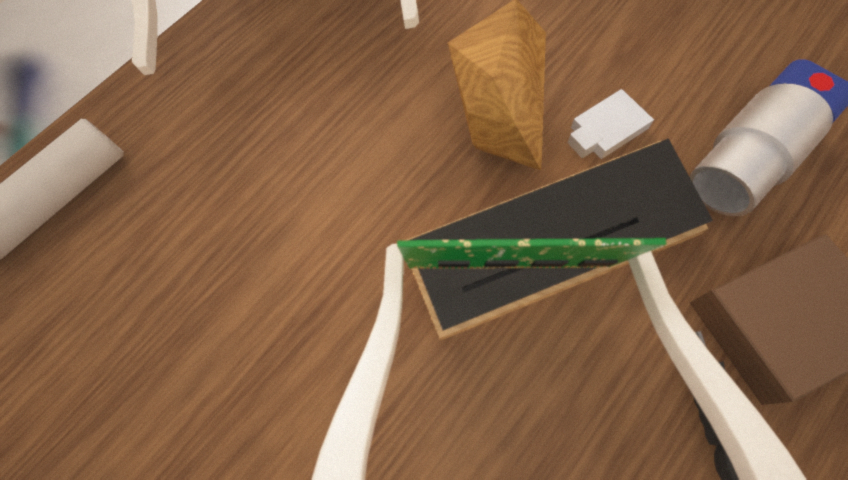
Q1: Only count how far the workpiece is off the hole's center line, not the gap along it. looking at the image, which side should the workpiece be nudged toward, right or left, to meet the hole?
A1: right
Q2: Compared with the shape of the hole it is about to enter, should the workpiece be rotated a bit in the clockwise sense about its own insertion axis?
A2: No
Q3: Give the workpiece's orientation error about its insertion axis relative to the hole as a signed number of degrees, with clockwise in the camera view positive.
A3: 21.7°
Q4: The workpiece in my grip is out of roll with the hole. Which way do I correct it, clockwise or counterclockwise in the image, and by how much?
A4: Counterclockwise, by 21.7°.
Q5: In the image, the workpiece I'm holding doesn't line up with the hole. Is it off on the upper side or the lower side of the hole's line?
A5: lower
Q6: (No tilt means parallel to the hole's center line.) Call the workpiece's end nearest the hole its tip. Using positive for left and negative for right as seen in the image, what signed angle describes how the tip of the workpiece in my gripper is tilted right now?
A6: -2.0°
